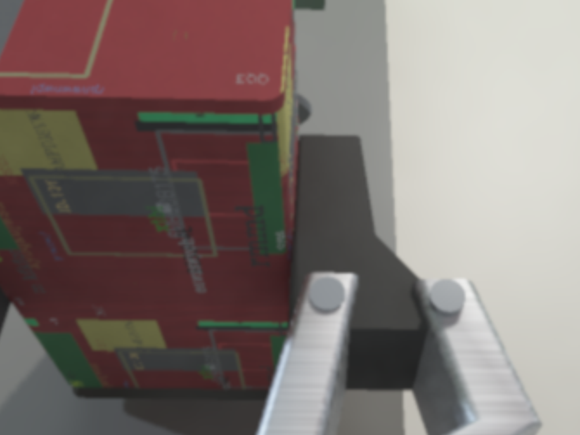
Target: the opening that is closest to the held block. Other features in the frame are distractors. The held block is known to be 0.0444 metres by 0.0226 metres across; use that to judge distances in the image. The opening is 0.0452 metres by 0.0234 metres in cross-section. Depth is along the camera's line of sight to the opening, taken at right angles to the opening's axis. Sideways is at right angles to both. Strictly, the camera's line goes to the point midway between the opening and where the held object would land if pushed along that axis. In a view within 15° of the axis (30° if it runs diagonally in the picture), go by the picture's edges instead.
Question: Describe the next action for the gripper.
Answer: It's lined up and straight, so slide it straight in.

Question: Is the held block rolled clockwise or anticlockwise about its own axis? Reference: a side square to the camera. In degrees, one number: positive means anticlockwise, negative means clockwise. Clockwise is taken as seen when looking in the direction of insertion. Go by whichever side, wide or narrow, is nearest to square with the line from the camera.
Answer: -24
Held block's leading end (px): (190, 331)
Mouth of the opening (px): (194, 341)
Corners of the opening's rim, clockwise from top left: (95, 287), (307, 291), (303, 401), (69, 397)
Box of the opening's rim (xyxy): [69, 287, 307, 401]
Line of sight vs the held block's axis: 26°
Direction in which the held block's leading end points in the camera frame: [-0.03, 0.64, 0.77]
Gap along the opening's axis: 5 mm
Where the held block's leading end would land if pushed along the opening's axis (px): (194, 342)
